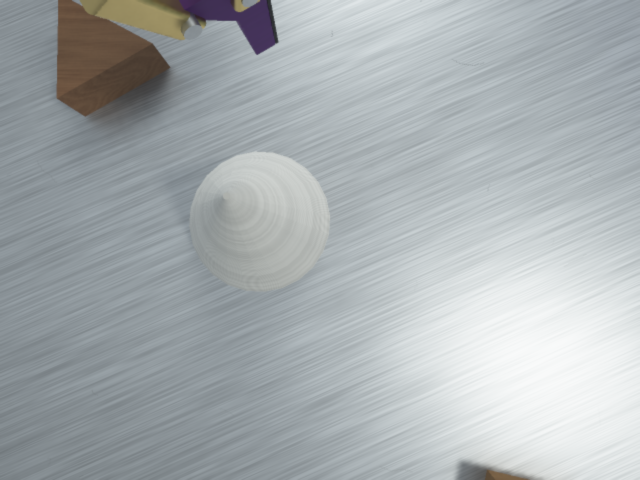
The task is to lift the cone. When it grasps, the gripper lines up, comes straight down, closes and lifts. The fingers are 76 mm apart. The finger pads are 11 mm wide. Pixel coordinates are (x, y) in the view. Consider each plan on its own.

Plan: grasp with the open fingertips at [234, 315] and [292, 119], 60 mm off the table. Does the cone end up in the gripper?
No.

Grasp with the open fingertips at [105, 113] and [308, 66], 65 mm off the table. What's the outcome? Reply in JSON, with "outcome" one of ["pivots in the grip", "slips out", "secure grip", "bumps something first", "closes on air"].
{"outcome": "closes on air"}

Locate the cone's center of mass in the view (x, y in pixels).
[253, 216]
